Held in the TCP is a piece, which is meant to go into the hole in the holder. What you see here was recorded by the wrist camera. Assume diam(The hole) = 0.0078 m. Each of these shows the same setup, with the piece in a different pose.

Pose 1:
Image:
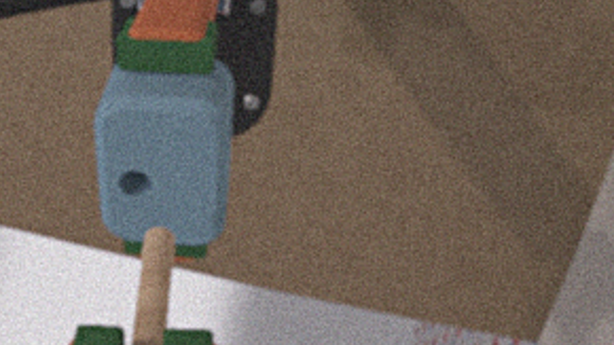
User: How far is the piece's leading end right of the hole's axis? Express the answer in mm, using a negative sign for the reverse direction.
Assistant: 8.2
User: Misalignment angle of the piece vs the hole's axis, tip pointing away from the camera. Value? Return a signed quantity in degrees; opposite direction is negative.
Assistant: 2.2
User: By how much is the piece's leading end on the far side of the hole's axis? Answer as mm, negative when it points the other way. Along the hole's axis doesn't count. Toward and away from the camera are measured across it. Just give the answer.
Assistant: 0.2

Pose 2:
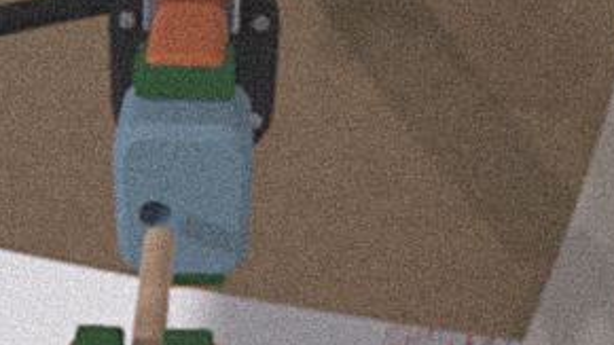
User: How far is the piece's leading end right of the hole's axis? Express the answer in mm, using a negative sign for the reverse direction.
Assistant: 1.6
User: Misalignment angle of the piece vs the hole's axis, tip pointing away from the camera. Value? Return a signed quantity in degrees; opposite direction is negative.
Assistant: 1.1
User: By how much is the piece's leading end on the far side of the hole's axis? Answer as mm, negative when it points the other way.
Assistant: -0.3

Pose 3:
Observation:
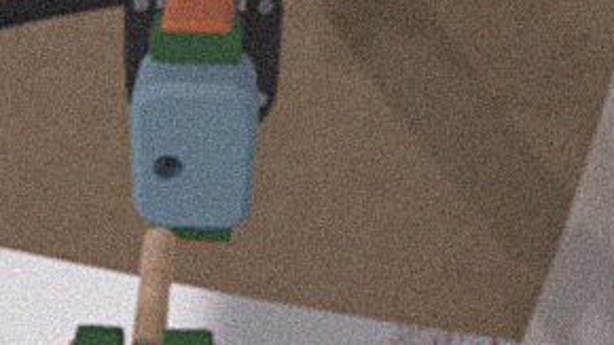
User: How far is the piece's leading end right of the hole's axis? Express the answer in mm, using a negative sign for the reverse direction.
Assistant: 0.0
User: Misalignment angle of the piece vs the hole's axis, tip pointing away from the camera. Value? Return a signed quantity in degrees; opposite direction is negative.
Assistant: 0.0
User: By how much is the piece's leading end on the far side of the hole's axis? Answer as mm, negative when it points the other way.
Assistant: 0.0
